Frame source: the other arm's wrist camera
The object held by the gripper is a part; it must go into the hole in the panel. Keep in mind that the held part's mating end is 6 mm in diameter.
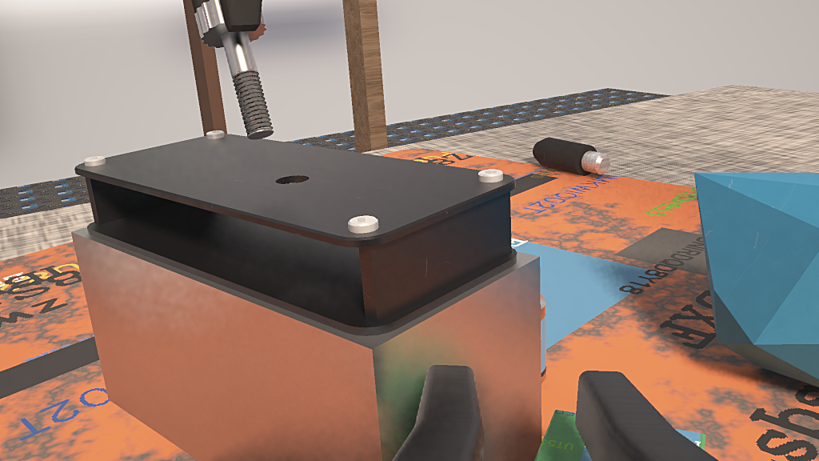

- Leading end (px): x=260, y=135
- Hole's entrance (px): x=292, y=179
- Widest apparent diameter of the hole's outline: 34 px
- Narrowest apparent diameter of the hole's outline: 8 px
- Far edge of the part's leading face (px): x=262, y=138
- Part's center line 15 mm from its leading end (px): x=243, y=70
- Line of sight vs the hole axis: 76.2 degrees
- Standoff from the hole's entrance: 10.7 mm
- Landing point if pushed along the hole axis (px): x=267, y=183
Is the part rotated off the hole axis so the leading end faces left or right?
Right
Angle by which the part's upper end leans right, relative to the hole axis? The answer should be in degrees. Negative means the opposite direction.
-7.4
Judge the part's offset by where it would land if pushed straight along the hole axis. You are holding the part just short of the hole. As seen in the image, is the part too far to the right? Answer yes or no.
No
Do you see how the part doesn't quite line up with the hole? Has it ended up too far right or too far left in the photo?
It's ended up too far left.
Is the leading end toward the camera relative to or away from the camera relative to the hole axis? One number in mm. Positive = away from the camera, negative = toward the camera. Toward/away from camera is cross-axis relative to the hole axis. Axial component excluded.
-0.5
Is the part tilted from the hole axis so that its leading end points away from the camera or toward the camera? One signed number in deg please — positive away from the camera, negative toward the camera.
-25.8
